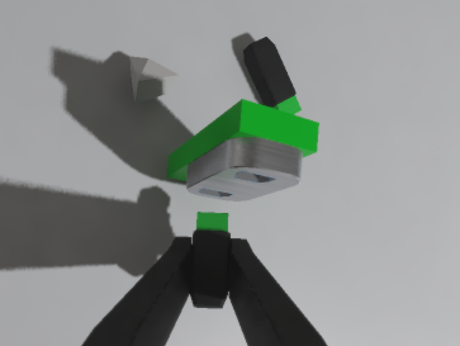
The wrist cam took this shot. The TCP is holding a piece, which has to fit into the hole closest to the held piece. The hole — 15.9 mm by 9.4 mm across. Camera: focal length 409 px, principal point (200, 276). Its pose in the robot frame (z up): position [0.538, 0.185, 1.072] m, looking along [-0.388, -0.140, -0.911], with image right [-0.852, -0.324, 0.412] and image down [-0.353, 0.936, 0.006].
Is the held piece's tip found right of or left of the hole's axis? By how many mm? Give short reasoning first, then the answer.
Leading end at (212, 215), hole at (214, 193)
Gap along the axis ≈ 10.6 mm
Pushed straight in, it lands at (214, 194)
Its miss has a component of 0.2 px right
Scale that way ≈ 2.02 px/mm
Offset = 0.2 / 2.02 = 0.1 mm
Final answer: Right, 0.1 mm
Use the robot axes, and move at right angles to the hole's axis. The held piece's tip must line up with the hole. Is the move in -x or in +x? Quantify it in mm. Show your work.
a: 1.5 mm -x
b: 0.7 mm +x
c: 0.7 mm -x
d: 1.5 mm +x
Move right ≈ -0.1 mm, along [-0.87, -0.24, 0.43]
Move away from the camera ≈ -3.5 mm, along [-0.41, -0.11, -0.90]
x: -0.1 × -0.87 + -3.5 × -0.41 = 1.5 mm
Final answer: d
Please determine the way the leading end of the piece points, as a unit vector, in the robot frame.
[0.21, -0.96, -0.19]
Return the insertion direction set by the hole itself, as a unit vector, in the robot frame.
[0.27, -0.96, 0.00]
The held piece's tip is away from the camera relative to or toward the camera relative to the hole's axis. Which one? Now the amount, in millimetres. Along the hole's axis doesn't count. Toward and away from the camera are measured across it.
Unclear from this view: probably between 3.0 mm toward and 9.0 mm away. A closer look or another angle would help.
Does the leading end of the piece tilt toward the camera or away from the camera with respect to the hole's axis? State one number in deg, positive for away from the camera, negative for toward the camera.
11
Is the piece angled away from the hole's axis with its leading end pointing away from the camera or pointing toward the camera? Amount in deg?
Away, 11°
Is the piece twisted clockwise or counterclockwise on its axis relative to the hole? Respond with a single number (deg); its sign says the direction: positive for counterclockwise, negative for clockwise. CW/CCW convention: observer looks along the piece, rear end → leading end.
26
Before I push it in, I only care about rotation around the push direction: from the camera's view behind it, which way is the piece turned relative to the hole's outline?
Counterclockwise
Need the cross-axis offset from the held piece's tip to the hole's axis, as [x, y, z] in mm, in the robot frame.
[1.5, 0.4, 3.1]
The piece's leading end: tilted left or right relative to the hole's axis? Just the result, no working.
Left
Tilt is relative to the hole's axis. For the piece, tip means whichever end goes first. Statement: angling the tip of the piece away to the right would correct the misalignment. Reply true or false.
true
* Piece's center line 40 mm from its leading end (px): (208, 294)
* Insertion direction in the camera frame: [0.09, -1.00, 0.03]
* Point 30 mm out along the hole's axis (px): (209, 253)
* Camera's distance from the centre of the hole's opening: 20.5 cm
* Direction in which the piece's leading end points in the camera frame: [0.05, -0.97, 0.23]
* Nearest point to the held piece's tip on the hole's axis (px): (212, 214)
